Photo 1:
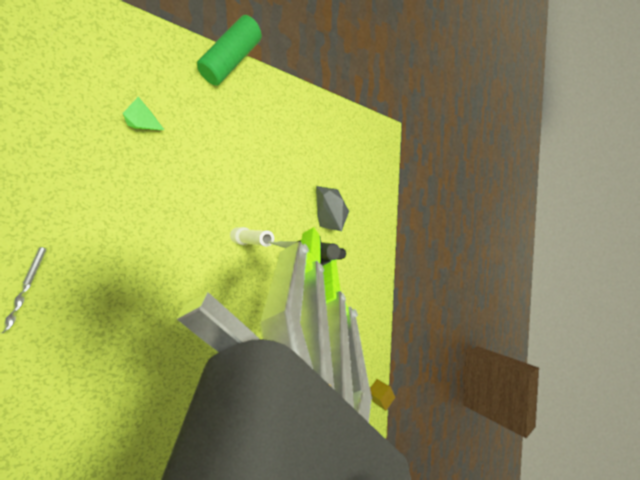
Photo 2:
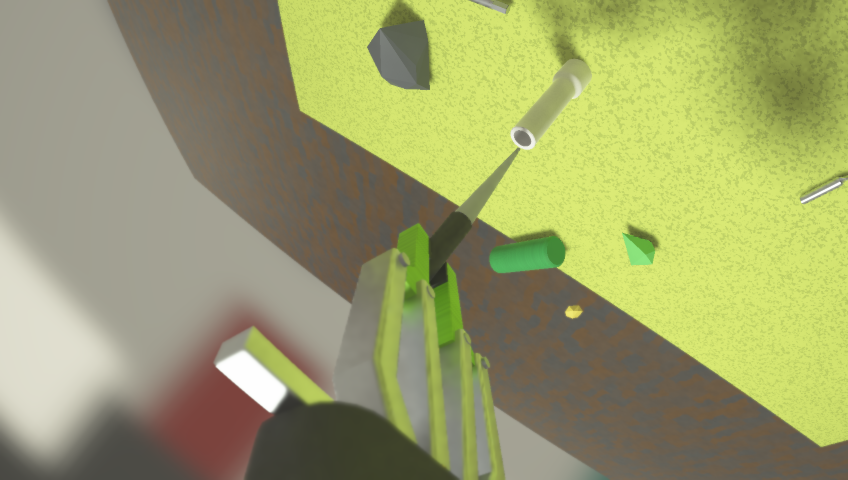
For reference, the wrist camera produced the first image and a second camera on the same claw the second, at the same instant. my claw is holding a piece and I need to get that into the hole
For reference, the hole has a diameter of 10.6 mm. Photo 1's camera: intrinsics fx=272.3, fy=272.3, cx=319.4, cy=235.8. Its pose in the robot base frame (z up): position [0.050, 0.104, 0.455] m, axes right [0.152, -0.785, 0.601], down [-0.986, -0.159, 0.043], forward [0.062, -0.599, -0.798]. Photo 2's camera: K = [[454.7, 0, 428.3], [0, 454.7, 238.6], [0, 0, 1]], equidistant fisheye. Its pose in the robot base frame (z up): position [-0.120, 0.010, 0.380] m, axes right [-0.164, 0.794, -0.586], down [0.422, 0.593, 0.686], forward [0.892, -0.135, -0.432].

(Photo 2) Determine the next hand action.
Move the piece 2.0 mm to the left and 3.6 mm away from the viewer. Then slide it straight in.
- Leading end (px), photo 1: [269, 242]
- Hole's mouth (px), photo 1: [267, 238]
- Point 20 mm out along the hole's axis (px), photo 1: [276, 239]
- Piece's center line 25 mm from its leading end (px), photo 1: [282, 244]
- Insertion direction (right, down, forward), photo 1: [-0.60, -0.04, 0.80]
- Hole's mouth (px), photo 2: [522, 138]
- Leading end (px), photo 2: [518, 148]
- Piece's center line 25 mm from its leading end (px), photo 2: [494, 179]
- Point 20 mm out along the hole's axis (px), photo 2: [503, 160]
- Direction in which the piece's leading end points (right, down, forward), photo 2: [0.57, -0.69, 0.44]
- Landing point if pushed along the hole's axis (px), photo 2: [528, 137]
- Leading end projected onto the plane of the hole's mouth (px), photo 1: [264, 241]
